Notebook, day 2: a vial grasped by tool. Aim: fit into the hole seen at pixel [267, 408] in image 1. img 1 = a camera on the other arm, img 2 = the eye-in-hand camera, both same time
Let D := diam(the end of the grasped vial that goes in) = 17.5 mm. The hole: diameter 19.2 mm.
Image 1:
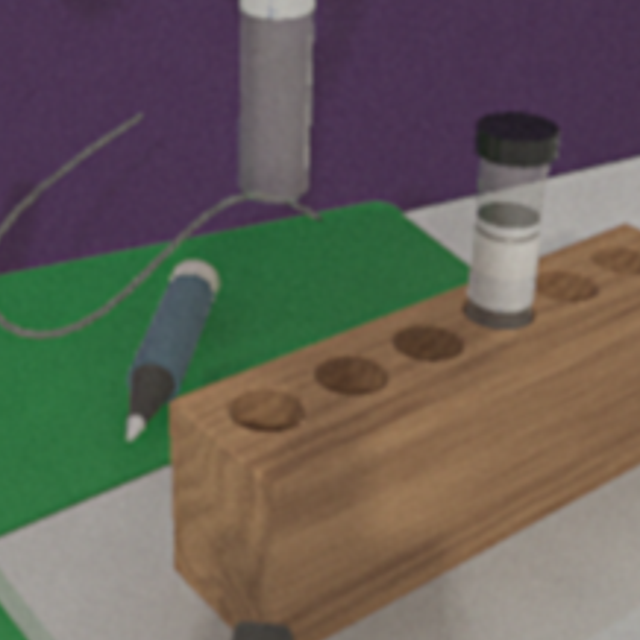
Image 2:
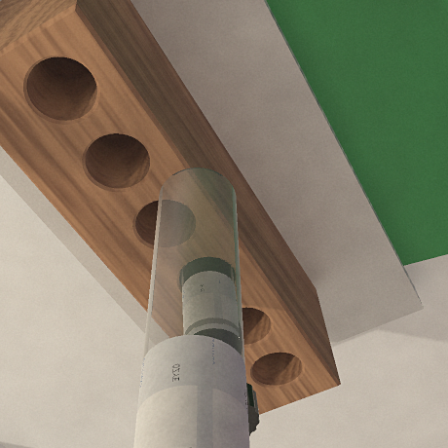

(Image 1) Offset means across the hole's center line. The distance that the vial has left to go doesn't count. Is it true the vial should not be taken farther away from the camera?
Yes
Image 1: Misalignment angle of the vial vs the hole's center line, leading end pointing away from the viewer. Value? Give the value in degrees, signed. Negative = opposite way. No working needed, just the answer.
3
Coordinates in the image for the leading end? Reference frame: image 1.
(273, 188)
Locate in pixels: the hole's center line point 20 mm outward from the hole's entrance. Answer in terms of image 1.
(268, 339)
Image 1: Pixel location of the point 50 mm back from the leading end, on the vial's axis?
(276, 8)
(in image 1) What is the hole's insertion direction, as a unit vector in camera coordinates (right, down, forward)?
[0.00, 0.92, 0.40]
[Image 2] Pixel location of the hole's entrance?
(61, 91)
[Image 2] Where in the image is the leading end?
(197, 197)
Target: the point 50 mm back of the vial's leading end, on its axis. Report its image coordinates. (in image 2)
(193, 367)
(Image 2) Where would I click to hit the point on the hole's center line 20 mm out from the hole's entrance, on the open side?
(52, 127)
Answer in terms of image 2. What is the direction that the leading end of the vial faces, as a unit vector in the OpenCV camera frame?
[0.04, -0.61, 0.79]
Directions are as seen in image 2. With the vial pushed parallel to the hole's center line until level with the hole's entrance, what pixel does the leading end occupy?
(190, 105)
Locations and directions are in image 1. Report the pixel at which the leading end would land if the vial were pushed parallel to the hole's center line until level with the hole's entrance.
(270, 333)
